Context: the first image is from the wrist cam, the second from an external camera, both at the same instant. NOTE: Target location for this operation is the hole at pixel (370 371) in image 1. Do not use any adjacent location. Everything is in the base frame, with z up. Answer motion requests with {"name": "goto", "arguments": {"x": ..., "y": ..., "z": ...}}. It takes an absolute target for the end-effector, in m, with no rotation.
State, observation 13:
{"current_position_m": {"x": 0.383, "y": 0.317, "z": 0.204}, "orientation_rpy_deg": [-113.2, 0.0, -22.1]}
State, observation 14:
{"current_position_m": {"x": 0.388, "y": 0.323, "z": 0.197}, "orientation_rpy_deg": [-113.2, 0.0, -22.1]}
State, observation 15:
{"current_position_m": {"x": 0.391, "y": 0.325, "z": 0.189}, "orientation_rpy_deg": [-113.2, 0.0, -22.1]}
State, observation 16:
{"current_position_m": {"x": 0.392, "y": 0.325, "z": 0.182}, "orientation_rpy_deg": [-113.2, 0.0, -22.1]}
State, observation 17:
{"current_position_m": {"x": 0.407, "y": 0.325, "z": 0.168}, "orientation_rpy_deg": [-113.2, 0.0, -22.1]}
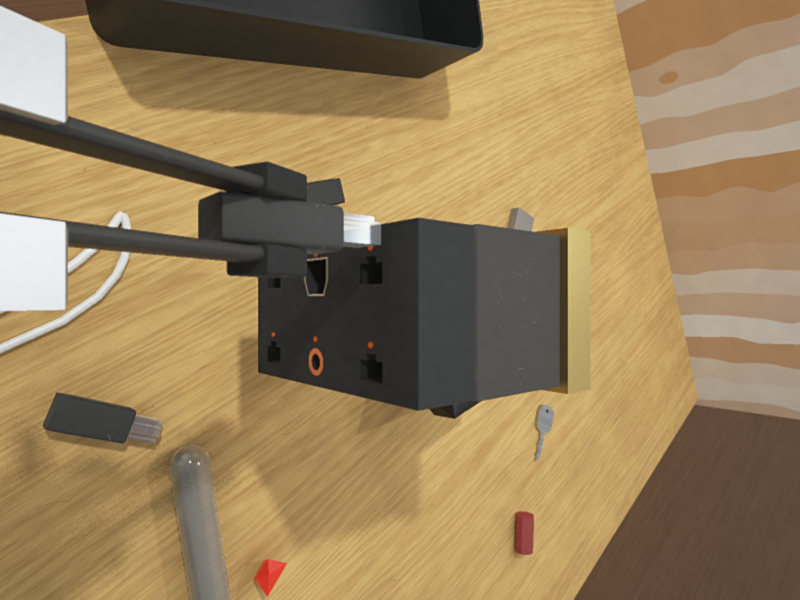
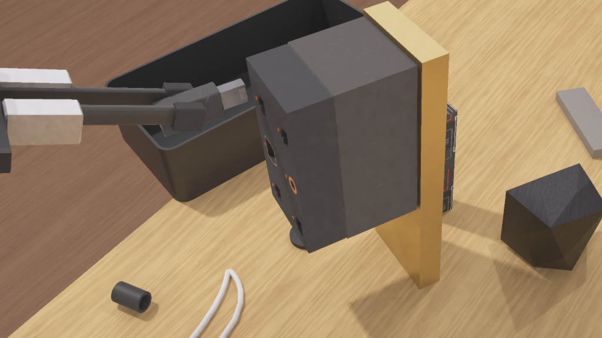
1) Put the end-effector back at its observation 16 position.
{"name": "goto", "arguments": {"x": 0.392, "y": 0.325, "z": 0.182}}

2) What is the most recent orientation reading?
[-113.2, 0.0, -22.1]
